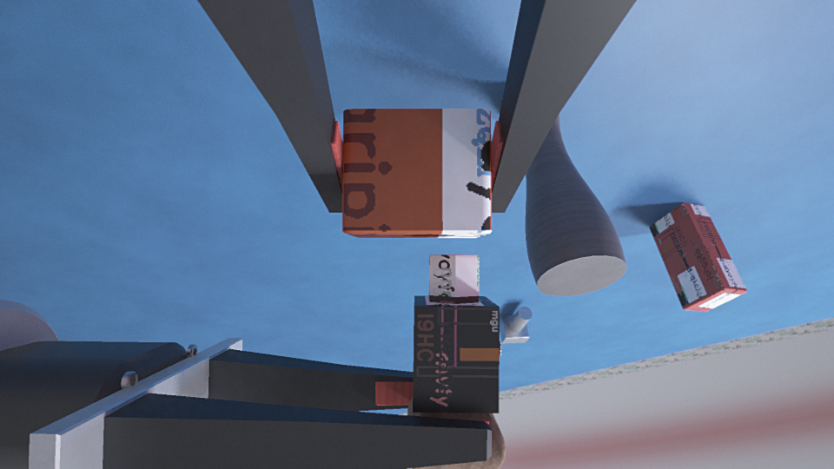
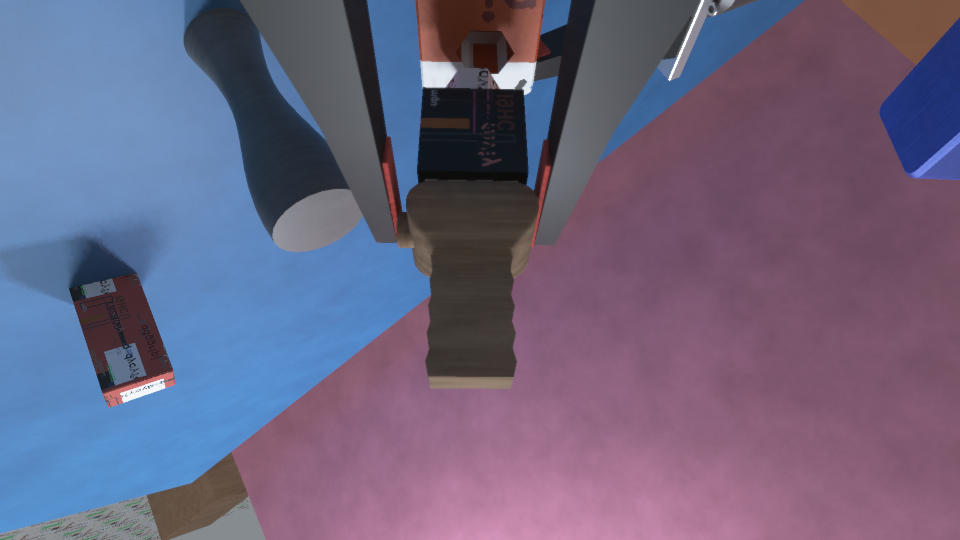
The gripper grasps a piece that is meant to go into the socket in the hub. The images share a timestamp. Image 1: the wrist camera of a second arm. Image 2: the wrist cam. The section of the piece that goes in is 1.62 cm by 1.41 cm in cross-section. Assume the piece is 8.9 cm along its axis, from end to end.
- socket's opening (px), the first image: (428, 235)
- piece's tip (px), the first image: (453, 254)
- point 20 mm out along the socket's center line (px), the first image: (429, 305)
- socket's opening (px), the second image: (484, 53)
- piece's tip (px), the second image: (472, 86)
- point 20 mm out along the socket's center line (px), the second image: (486, 103)
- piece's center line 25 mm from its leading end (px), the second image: (472, 151)
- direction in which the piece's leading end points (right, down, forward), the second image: [0.00, -0.87, 0.50]
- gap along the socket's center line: 0.55 cm
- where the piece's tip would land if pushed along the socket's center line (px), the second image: (472, 73)
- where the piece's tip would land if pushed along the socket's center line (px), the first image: (453, 236)
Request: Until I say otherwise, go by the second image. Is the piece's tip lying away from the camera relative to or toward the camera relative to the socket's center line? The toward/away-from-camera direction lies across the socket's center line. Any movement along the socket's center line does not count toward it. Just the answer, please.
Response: away
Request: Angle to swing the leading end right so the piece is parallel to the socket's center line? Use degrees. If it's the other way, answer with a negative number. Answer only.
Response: -1
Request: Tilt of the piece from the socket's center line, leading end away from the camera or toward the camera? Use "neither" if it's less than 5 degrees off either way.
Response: neither
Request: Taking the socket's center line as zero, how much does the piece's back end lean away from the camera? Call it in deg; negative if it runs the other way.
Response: -1
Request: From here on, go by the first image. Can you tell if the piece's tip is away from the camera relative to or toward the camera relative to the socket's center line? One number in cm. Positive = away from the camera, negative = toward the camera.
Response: 0.38
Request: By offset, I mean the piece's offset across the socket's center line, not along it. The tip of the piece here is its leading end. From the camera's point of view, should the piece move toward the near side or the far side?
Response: Toward the near side.
